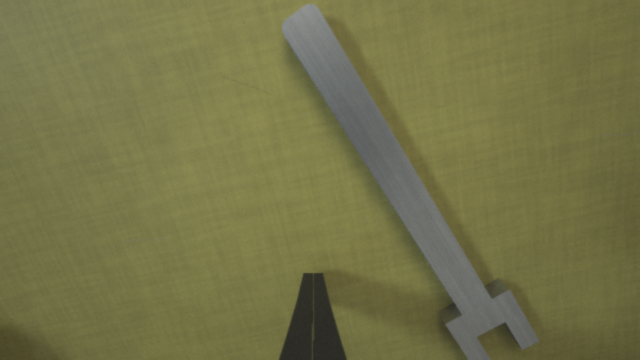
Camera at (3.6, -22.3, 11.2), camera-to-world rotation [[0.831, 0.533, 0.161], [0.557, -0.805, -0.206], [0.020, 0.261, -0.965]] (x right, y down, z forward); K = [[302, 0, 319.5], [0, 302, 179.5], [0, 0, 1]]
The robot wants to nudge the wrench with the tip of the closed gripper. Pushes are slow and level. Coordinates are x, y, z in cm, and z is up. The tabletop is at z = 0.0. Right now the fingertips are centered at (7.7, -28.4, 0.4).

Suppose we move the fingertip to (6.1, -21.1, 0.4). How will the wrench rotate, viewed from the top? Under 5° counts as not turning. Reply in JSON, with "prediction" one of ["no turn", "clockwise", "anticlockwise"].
{"prediction": "clockwise"}

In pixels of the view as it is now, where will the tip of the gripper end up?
(391, 111)

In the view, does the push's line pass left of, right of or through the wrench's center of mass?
Left of it
